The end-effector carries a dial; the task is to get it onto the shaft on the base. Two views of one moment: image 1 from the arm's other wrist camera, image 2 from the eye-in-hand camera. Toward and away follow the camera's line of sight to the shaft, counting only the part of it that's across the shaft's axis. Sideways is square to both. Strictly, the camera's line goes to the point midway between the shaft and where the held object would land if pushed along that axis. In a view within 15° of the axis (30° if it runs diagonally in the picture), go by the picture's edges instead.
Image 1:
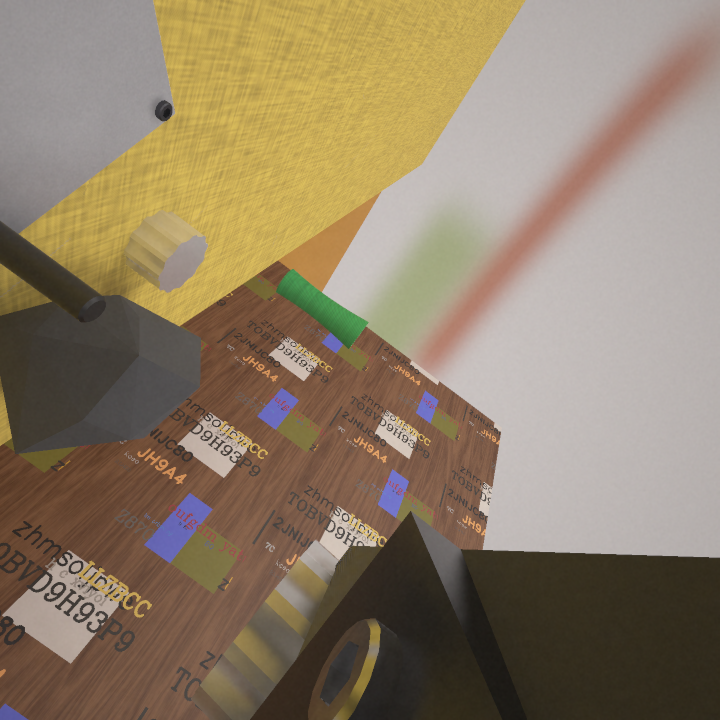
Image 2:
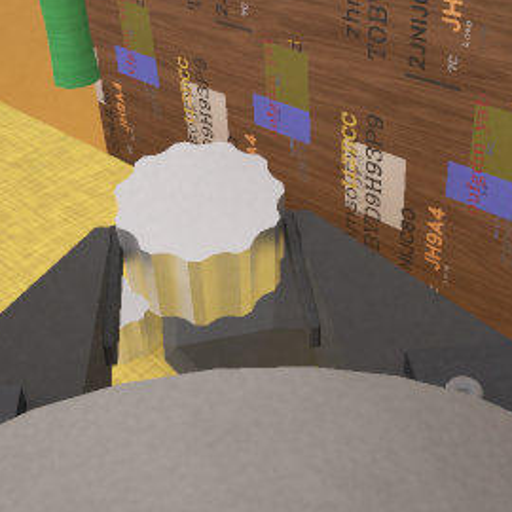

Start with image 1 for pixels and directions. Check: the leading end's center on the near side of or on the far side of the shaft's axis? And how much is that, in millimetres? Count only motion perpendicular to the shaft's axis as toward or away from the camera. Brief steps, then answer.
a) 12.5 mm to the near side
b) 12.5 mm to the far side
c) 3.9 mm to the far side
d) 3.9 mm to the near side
Image 1: leading end at [259, 611], shaft at [95, 311]
Image 2: leading end at [204, 260], shaft at [110, 471]
Let g be the gap along the axis, d the offset away from image 1's camera, and s the offset downward in image 1
s ≈ 22.9 mm
In image 1 it looks 51.0 mm out along the axis: 0.89 g + 0.45 d - 0.07 s = 51.0
In image 2 it looks 25.9 mm across the axis (right is positive): 0.59 d + 0.81 s = 25.9
Solving: g = 52.8 mm, d = 12.5 mm
Final answer: b
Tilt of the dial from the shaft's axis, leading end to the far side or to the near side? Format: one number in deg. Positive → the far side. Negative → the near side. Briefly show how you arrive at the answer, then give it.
Leading end at [259, 611]
10 mm back along its center line: [302, 652]
If it were straight, that would be at [305, 644]
The difference has a component of 3.8 px to the near side
At about 1.94 px/mm, that's 3.8 / 1.94 = 2.0 mm
Its tail end leans asin(2.0 / 10) = 12° that way, so its leading end points to the far side
Final answer: 12
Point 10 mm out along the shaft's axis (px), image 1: [143, 346]
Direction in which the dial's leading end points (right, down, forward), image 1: [-0.78, -0.60, 0.19]
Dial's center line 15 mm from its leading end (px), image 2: [199, 204]
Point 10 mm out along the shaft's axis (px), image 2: [103, 441]
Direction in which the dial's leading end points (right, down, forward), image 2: [0.04, 0.68, 0.73]
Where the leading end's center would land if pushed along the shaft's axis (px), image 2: [226, 449]
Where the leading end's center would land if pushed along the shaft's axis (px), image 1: [12, 433]
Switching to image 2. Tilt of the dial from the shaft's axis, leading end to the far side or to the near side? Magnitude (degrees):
Far side, 13°
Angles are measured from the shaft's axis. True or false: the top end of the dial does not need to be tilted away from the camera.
False
